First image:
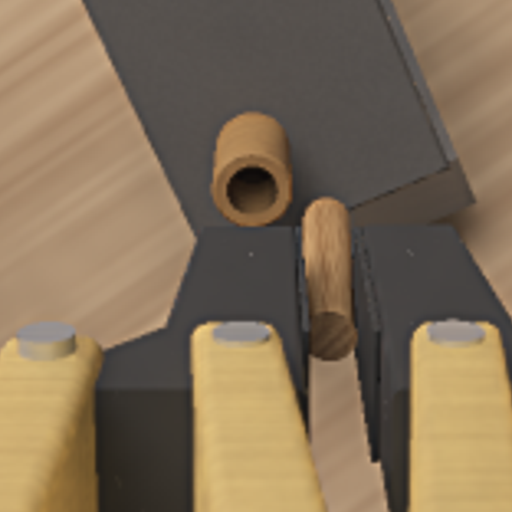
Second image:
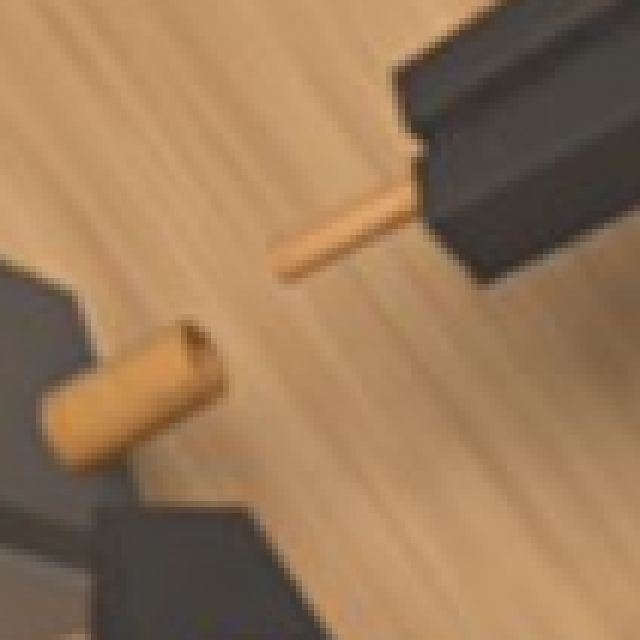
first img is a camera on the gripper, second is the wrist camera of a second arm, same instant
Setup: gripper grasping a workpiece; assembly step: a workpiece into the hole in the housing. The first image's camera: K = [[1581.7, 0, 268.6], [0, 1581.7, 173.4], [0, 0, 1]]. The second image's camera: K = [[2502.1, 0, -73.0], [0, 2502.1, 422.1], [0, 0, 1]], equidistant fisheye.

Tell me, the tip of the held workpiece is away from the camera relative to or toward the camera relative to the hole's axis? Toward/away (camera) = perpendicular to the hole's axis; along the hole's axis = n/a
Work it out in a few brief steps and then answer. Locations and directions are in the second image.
The second image: tip at (277, 262), hole at (205, 356)
The first image: tip at (326, 219), hole at (252, 190)
Let g be the gap along the axis, d the offset away from the second image's camera, and s the offset downward in the second image
s ≈ -5.2 mm
In the second image it looks 12.1 mm out along the axis: 0.93 g + 0.37 d = 12.1
In the first image it looks 8.6 mm across the axis (right is positive): 0.79 d - 0.61 s = 8.6
Solving: g = 10.3 mm, d = 6.9 mm
Answer: Away
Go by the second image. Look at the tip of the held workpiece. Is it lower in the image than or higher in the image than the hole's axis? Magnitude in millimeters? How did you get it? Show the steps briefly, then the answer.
Tip at (277, 262), hole at (205, 356)
Gap along the axis ≈ 10.3 mm
Pushed straight in, it lands at (202, 305)
Its miss has a component of 46.5 px up in the image
Scale that way ≈ 9.02 px/mm
Offset = 46.5 / 9.02 = 5.2 mm
Answer: Higher, 5.2 mm
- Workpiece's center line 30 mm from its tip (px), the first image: (329, 325)
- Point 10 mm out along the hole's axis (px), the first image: (251, 215)
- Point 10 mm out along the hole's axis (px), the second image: (280, 315)
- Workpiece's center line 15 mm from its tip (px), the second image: (393, 203)
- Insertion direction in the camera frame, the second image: [-0.76, 0.44, 0.47]
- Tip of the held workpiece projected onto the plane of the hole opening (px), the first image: (323, 193)
